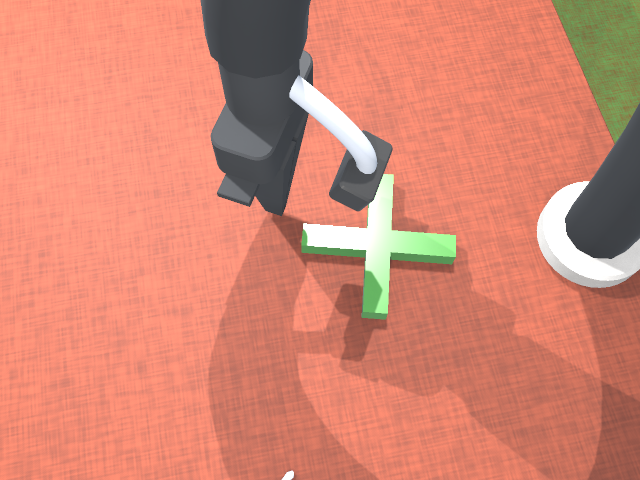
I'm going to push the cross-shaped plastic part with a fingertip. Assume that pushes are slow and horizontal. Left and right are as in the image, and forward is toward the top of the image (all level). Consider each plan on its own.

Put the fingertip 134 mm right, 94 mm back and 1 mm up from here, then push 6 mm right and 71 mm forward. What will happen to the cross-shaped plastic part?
It slides, and turns counterclockwise by about 25° (seen from above).

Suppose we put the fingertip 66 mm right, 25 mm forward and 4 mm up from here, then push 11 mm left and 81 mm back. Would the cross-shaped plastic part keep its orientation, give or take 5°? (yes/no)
no

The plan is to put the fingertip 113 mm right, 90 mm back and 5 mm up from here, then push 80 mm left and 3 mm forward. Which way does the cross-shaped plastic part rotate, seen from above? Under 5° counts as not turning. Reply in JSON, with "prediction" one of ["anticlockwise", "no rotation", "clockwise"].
{"prediction": "clockwise"}

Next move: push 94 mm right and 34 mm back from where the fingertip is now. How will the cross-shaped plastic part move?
It slides along with almost no turn.

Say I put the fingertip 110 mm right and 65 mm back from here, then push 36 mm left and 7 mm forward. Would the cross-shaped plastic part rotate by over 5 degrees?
Yes

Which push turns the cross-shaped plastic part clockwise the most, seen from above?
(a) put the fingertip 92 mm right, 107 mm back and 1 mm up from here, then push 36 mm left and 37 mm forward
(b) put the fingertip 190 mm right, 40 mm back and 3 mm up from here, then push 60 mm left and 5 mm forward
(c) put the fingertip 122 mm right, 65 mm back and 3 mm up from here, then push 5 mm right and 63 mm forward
(a)

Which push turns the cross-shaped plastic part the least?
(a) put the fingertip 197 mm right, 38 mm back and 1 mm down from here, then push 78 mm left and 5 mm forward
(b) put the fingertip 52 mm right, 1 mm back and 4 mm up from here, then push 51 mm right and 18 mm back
(a)

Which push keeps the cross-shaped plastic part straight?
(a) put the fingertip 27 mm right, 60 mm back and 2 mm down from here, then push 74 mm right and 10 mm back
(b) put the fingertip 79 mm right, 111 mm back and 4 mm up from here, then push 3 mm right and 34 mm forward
(b)

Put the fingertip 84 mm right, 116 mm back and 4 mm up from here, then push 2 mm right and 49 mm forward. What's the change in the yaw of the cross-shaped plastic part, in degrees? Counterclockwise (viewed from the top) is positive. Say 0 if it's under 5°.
0

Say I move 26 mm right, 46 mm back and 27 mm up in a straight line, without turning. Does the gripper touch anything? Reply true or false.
false
